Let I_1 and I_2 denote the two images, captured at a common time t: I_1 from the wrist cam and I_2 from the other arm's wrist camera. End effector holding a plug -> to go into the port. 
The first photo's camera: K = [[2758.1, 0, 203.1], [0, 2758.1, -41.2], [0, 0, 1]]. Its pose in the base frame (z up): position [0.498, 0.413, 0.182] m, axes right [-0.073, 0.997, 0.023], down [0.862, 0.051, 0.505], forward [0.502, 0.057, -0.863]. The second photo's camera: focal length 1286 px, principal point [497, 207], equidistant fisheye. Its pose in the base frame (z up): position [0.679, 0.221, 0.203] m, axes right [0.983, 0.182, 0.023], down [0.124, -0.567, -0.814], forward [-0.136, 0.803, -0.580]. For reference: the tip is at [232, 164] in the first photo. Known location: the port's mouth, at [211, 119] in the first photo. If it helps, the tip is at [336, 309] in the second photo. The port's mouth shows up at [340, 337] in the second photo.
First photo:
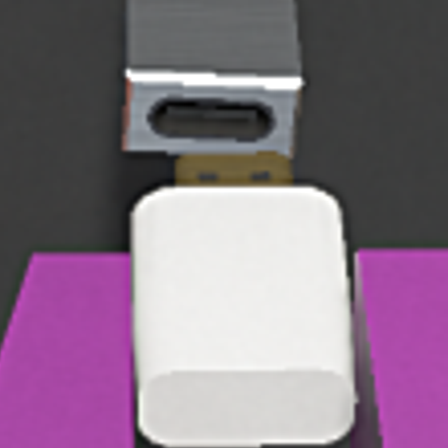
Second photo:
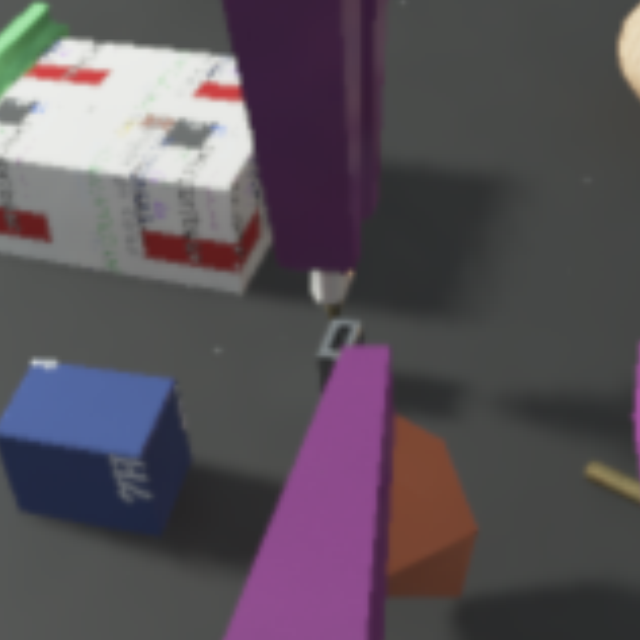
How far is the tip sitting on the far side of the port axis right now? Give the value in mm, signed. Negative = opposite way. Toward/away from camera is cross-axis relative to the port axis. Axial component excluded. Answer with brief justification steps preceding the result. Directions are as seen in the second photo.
The second photo: tip at [336, 309], port at [340, 337]
The first photo: tip at [232, 164], port at [211, 119]
Let g be the gap along the axis, d the offset away from the second photo's camera, and s the offset to the right in the second photo
s ≈ -0.5 mm
In the second photo it looks 6.3 mm out along the axis: 0.75 g + 0.66 d = 6.3
In the first photo it looks 1.3 mm across the axis (right is positive): 0.98 d + 0.21 s = 1.3
Solving: g = 7.1 mm, d = 1.4 mm
Final answer: 1.4
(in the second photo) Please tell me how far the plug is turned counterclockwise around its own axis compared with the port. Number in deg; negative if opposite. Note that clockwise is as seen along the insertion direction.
4
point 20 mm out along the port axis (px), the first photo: [219, 284]
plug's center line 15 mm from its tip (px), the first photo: [239, 293]
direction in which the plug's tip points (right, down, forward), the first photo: [-0.02, -0.51, 0.86]
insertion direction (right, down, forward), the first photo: [-0.02, -0.51, 0.86]
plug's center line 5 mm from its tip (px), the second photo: [334, 291]
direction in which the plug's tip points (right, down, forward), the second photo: [-0.02, 0.81, 0.58]
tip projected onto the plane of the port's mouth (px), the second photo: [337, 333]
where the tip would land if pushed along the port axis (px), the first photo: [229, 109]
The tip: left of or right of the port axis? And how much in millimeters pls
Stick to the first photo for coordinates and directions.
1.3 mm right
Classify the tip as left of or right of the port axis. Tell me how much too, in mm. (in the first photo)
1.3 mm right
